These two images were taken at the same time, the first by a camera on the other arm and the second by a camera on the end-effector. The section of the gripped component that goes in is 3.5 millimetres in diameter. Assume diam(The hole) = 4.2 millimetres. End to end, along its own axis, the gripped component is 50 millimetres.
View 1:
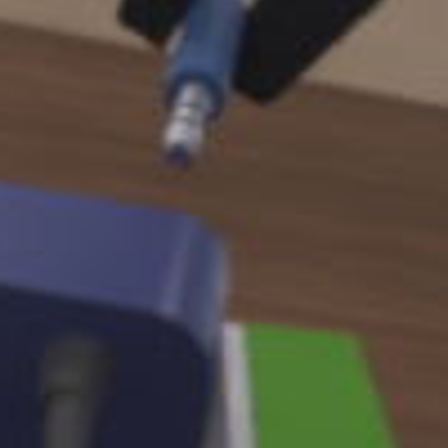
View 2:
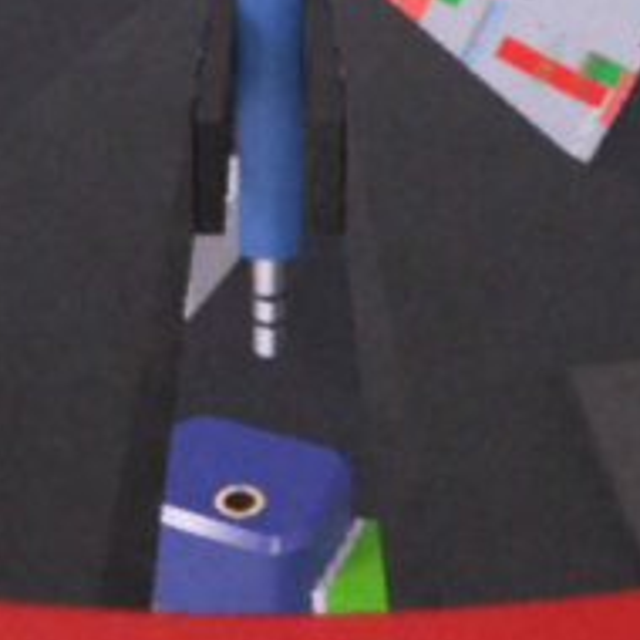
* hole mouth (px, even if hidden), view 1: (112, 253)
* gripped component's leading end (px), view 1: (179, 154)
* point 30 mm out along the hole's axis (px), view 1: (155, 110)
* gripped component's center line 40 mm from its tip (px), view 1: (217, 8)
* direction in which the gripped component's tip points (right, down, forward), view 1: [-0.28, 0.37, -0.89]
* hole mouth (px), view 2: (239, 501)
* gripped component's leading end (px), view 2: (269, 350)
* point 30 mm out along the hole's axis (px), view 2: (236, 304)
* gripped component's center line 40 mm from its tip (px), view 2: (269, 20)
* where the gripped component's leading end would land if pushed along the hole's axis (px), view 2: (269, 501)
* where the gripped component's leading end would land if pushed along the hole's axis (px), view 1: (148, 273)

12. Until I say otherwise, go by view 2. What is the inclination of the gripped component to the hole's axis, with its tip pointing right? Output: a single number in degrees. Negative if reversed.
0

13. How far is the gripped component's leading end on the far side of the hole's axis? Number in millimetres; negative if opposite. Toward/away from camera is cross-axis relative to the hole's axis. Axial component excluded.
0
